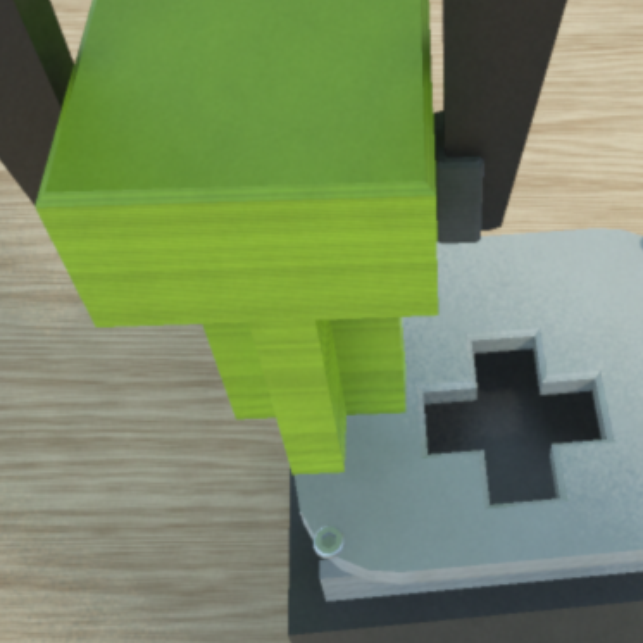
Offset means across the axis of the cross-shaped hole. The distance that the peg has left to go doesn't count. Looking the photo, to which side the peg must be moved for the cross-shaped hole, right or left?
Right

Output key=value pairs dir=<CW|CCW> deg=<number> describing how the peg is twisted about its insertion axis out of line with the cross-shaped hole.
dir=CW deg=3
